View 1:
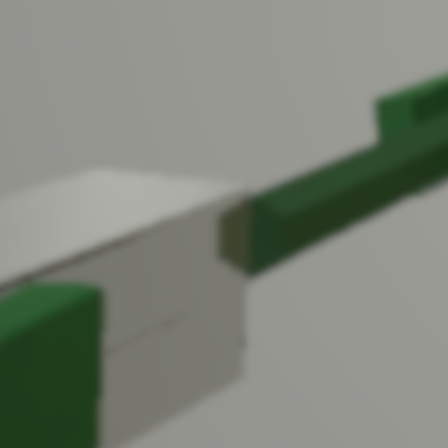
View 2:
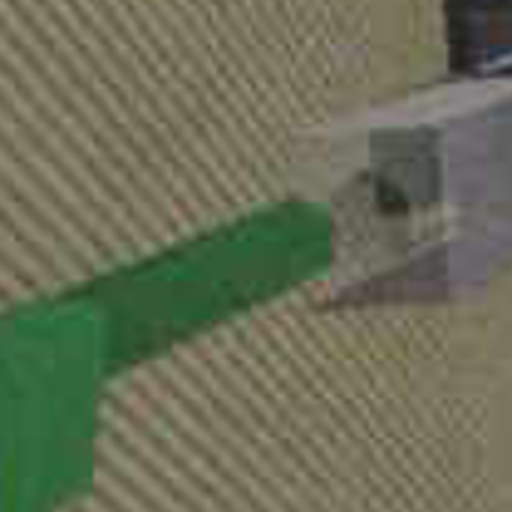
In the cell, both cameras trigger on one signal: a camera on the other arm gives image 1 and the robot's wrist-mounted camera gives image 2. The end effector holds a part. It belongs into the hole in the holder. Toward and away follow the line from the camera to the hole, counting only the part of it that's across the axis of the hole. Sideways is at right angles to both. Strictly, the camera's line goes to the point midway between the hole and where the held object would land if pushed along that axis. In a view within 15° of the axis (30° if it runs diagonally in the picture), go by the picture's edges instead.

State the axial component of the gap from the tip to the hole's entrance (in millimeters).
9.5 mm

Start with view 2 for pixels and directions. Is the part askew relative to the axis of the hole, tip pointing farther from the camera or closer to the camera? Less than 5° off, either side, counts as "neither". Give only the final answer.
neither

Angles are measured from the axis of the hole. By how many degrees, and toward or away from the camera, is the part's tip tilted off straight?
2 degrees, away from the camera.

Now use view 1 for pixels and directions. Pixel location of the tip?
(251, 237)

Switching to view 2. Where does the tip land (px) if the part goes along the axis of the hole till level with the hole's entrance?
(354, 215)

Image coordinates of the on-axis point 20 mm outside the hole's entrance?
(239, 277)

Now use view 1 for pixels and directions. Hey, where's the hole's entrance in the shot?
(171, 270)

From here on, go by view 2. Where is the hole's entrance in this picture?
(367, 219)

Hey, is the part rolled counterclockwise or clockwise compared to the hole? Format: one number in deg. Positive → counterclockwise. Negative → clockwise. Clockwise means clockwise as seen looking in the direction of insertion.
-4

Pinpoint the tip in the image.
(296, 240)

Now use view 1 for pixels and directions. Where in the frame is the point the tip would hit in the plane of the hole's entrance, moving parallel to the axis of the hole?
(185, 266)

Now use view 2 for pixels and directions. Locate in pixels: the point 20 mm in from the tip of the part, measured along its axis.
(157, 304)

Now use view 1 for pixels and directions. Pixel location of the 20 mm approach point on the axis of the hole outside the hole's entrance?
(304, 213)

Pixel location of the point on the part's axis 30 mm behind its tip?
(406, 165)

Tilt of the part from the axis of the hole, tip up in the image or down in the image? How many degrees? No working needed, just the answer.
Down, 1°

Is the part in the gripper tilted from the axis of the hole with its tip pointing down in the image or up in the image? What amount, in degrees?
Down, 1°
